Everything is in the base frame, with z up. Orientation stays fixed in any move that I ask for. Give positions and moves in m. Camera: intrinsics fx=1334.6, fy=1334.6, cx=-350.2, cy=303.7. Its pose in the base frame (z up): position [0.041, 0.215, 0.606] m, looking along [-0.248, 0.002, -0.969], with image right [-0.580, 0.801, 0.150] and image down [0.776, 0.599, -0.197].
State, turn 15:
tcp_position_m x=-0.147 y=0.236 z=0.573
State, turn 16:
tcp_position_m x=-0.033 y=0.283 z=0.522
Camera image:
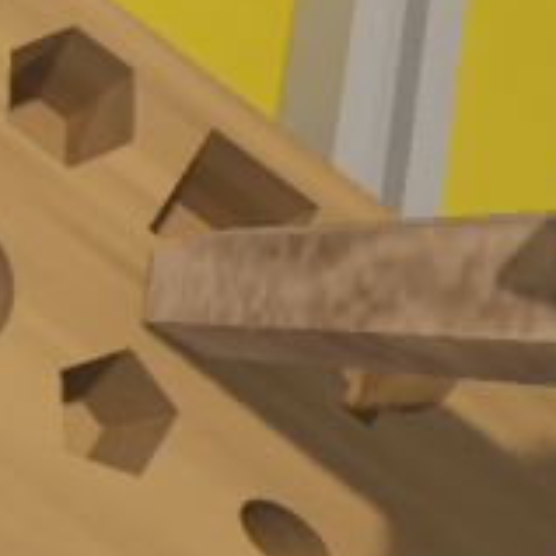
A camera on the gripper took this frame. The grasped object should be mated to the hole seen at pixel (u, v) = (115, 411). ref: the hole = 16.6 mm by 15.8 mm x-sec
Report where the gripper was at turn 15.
x=-0.147 y=0.236 z=0.573
